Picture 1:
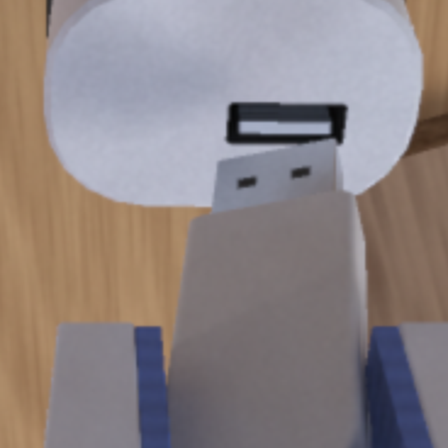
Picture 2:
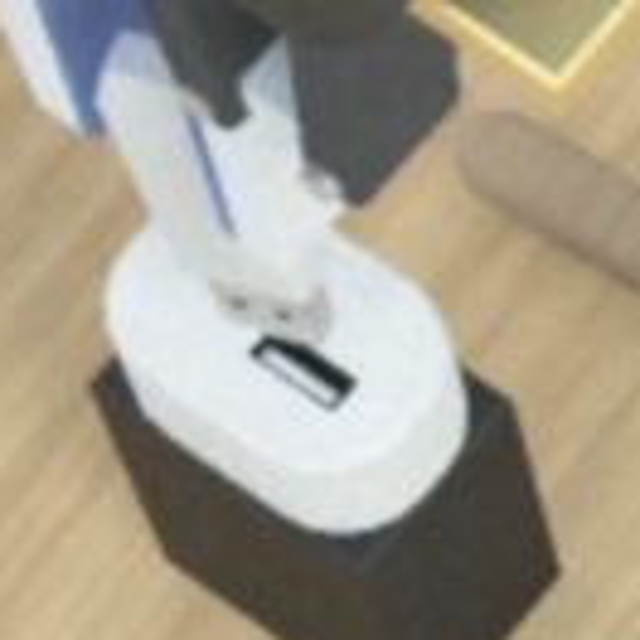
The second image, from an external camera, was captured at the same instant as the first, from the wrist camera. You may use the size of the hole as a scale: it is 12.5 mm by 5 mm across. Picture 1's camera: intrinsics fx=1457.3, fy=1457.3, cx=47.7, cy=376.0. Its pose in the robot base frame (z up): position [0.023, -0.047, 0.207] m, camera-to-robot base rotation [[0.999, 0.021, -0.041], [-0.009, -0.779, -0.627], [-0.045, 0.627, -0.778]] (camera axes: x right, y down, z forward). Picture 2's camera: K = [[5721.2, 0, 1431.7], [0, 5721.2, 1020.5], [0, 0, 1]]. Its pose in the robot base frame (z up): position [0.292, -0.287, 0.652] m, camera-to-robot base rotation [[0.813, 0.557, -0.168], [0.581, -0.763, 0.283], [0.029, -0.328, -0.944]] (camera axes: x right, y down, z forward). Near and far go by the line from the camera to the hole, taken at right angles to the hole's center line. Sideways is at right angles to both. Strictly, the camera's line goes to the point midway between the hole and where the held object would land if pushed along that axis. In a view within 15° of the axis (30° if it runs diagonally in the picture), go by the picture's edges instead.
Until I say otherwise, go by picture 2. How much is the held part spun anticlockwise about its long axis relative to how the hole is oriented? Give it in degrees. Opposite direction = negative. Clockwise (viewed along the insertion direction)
17

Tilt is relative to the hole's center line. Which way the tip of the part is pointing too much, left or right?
It points too much to the right.

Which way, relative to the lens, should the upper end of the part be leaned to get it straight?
Toward the lens

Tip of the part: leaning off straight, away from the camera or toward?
Toward

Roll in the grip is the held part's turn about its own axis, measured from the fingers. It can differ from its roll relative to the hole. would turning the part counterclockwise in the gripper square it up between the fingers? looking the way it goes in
no

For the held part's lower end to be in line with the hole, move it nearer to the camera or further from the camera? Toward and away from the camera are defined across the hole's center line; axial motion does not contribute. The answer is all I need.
nearer

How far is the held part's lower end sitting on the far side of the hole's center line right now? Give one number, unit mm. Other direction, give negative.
1
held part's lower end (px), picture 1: (280, 167)
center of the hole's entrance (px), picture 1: (286, 124)
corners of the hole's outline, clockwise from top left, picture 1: (228, 102), (348, 103), (342, 146), (225, 144)
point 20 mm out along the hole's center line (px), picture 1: (303, 227)
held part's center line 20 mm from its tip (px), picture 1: (273, 280)
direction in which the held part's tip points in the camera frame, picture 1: [0.15, -0.62, 0.77]
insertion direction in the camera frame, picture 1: [0.04, -0.63, 0.78]
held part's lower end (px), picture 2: (281, 318)
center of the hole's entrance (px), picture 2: (303, 367)
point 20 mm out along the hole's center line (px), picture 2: (274, 287)
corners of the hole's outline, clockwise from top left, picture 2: (274, 320), (361, 381), (332, 414), (245, 353)
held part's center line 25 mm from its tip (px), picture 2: (225, 200)
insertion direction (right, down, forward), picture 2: [-0.03, 0.33, 0.94]
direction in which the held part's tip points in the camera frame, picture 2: [0.05, 0.39, 0.92]
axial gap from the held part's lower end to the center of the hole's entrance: 10 mm
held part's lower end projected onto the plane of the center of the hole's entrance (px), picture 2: (295, 357)
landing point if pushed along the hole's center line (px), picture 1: (272, 120)

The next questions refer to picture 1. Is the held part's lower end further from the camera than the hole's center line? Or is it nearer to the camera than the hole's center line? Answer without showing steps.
nearer

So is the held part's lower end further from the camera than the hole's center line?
no

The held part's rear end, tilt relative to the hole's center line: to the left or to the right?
left

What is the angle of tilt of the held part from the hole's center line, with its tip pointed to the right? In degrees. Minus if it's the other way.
6
